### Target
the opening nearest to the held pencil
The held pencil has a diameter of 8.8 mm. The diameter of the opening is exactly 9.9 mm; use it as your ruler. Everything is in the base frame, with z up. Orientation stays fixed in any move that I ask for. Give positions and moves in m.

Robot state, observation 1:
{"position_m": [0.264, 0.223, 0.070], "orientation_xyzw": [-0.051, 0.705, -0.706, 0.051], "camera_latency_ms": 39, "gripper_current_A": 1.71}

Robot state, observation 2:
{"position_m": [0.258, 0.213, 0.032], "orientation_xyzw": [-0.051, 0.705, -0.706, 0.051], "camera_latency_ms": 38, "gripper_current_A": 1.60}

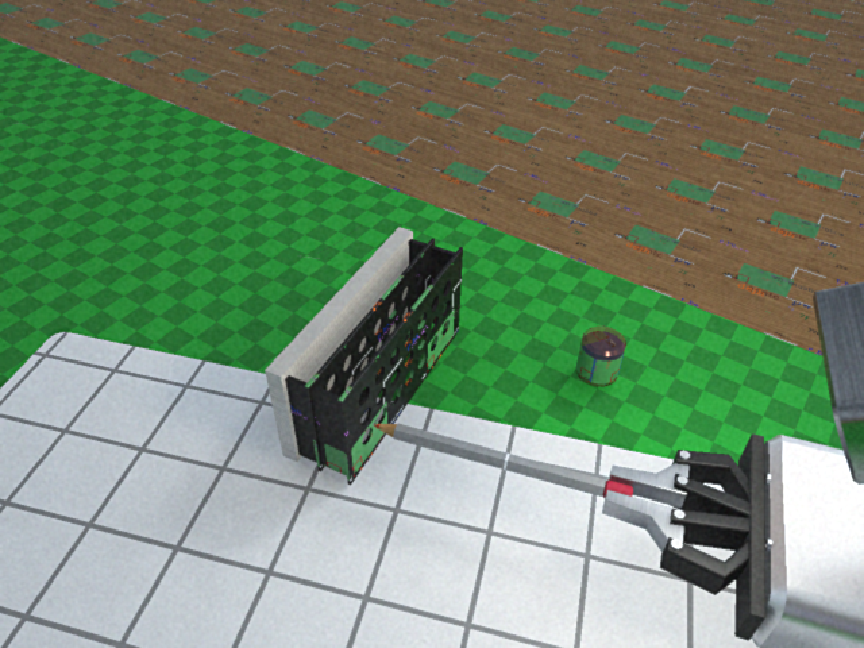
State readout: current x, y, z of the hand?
[0.258, 0.213, 0.032]
